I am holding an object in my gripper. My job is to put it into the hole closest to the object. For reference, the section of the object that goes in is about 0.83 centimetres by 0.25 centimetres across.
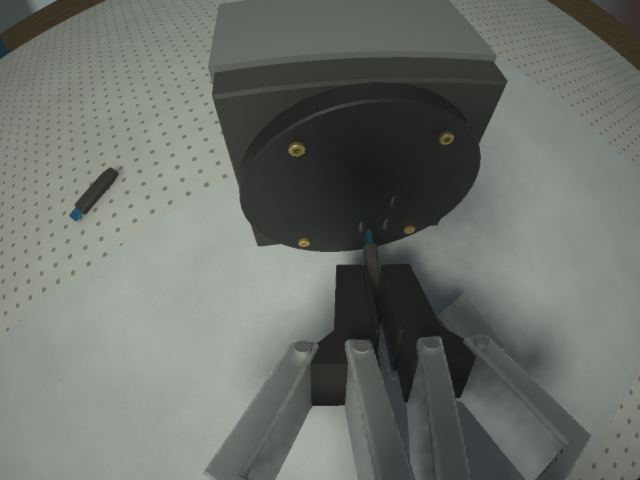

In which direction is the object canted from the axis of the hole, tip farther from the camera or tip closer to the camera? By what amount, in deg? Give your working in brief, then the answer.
If it were straight, the object would be seen about 63° from end-on
It's seen about 61° from end-on
Its back end leans 63 - 61 = 2° closer to the camera, so its tip points farther from the camera
So: Farther, 2°

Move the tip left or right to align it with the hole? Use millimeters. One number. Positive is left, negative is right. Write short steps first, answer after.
Tip at [368, 234], hole at [361, 227]
Gap along the axis ≈ 4.0 mm
Pushed straight in, it lands at [366, 225]
Its miss has a component of 5.5 px right
Scale that way ≈ 2.38 px/mm
Offset = 5.5 / 2.38 = 2.3 mm
So: 2.3

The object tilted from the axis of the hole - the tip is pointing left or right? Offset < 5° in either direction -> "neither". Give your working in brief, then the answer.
Tip at [368, 234]
20 mm back along its center line: [371, 278]
If it were straight, that would be at [378, 278]
The difference has a component of 6.8 px left
At about 2.57 px/mm, that's 6.8 / 2.57 = 2.6 mm
Its back end leans asin(2.6 / 20) = 7° that way, so its tip points right
So: Right

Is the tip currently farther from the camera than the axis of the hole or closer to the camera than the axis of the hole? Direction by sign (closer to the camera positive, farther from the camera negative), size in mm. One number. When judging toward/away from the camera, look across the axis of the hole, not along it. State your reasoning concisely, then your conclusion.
Tip at [368, 234], hole at [361, 227]
Gap along the axis ≈ 4.0 mm
Pushed straight in, it lands at [366, 225]
Its miss has a component of 0.5 px closer to the camera
Scale that way ≈ 1.15 px/mm
Offset = 0.5 / 1.15 = 0.4 mm
So: 0.4

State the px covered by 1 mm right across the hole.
2.4

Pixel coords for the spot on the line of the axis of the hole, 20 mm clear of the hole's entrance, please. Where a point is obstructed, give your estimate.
[370, 270]

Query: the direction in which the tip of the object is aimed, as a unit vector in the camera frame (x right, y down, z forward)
[0.00, -0.88, 0.48]
